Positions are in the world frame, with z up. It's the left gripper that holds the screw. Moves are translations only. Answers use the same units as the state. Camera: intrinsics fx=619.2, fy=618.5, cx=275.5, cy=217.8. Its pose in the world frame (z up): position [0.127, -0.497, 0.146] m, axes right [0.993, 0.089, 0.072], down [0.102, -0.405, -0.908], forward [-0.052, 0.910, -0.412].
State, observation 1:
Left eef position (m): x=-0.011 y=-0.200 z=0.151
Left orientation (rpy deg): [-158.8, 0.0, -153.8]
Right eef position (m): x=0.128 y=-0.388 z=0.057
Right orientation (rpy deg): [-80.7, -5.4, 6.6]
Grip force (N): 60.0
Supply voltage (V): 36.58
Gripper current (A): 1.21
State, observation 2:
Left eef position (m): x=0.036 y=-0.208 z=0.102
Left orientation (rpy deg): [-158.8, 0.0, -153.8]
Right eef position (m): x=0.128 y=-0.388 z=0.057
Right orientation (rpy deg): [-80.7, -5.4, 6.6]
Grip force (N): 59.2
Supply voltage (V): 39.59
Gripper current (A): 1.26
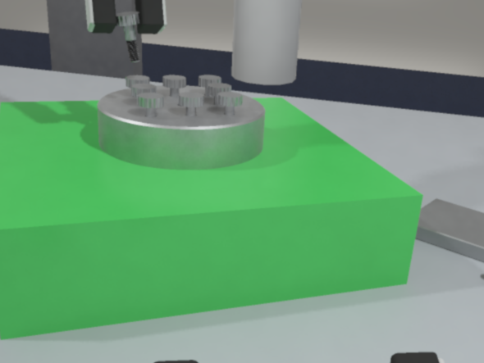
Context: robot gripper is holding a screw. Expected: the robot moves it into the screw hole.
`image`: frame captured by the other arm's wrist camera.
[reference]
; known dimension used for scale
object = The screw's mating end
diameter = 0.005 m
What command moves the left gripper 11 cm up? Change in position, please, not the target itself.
x=0.000 y=0.000 z=0.110
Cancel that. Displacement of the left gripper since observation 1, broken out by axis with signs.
x=0.047 y=-0.008 z=-0.049
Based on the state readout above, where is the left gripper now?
x=0.036 y=-0.208 z=0.102
